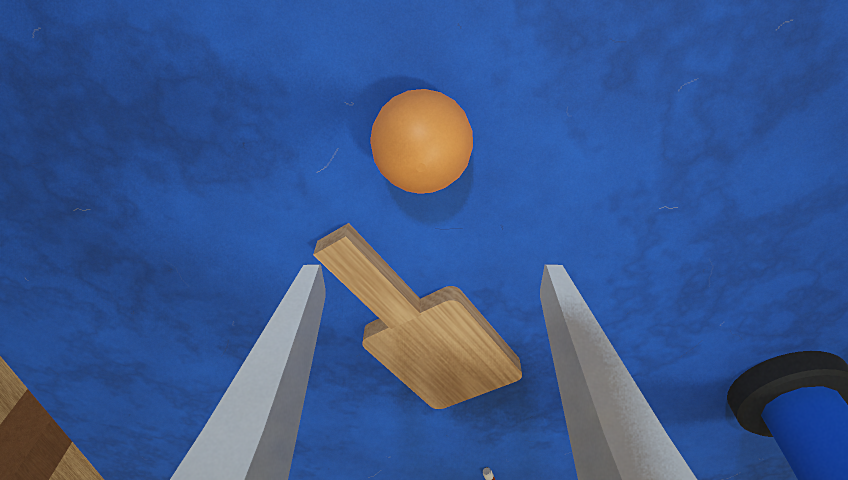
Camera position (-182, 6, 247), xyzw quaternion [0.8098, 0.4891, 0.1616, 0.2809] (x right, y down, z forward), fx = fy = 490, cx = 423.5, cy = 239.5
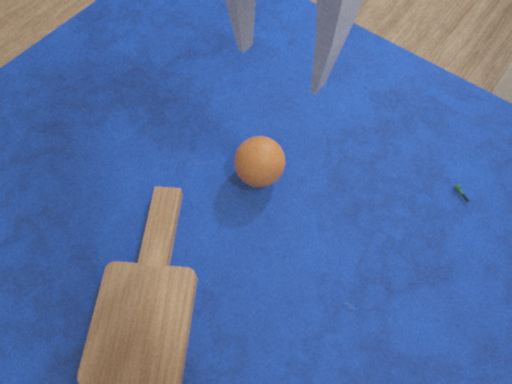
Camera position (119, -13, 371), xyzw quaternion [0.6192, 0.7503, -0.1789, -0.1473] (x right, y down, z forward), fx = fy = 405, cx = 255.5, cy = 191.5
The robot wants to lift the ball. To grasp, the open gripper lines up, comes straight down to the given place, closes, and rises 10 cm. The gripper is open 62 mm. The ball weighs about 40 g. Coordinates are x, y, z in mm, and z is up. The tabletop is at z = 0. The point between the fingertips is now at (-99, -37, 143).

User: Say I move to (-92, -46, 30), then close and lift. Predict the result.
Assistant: It's held firmly, and lifts cleanly.

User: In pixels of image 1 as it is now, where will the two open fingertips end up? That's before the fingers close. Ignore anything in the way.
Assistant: (356, 135) and (485, 134)

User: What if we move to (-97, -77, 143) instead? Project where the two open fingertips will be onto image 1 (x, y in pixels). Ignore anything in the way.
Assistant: (218, 325) and (417, 326)
